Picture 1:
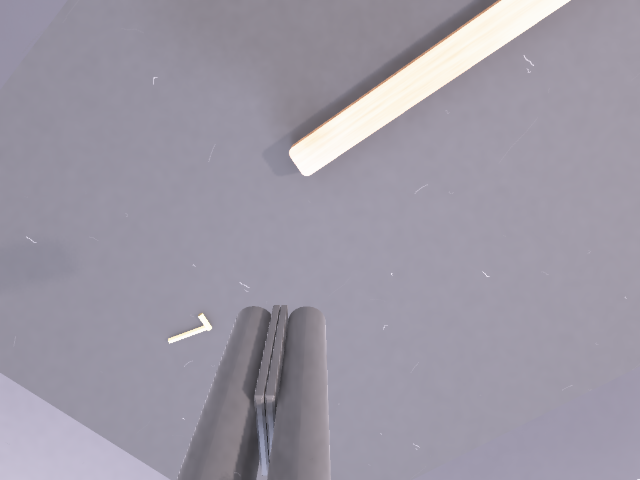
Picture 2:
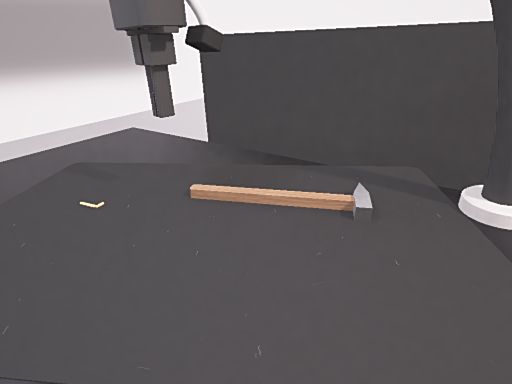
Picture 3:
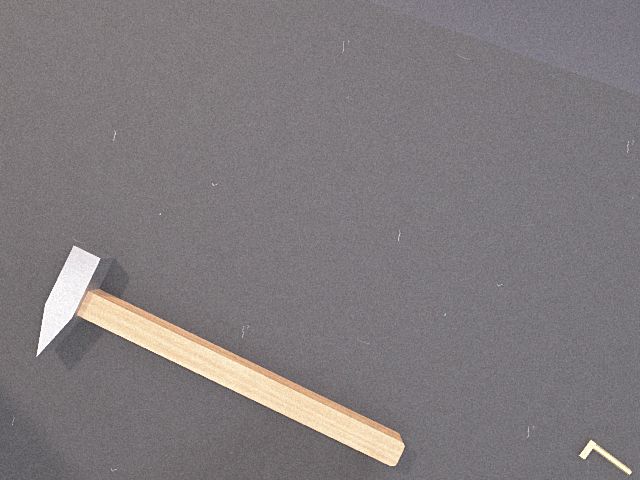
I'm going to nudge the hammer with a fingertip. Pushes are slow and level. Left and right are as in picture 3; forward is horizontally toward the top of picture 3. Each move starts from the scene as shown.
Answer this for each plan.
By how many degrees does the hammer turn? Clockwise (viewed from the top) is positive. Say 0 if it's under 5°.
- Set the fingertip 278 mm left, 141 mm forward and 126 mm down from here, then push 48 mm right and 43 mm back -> 25
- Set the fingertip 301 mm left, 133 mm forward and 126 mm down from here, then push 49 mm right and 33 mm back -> 0
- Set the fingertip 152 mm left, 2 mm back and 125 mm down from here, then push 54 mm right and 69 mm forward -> -25
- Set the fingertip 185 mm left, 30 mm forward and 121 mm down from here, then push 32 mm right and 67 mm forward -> -40
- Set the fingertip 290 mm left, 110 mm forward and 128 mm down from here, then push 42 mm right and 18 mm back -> 0
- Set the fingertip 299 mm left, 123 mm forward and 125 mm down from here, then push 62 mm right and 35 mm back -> 0
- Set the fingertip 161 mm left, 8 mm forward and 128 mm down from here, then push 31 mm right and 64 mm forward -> -26
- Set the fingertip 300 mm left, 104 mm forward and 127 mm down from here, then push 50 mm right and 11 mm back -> 0
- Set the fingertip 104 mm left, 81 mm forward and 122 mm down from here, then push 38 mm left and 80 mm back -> 23
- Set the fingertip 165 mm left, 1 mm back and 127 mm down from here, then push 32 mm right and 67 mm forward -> -23
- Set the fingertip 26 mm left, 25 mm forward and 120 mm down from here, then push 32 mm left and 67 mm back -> 15
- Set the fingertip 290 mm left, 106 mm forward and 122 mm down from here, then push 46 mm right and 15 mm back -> 0
